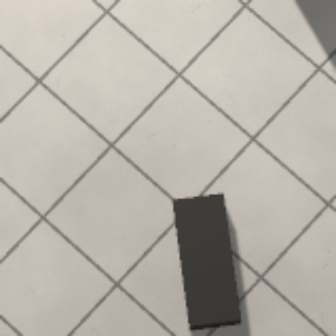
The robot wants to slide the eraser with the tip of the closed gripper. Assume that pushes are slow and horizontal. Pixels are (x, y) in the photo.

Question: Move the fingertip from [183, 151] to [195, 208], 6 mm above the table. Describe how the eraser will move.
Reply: It slides along with almost no turn.
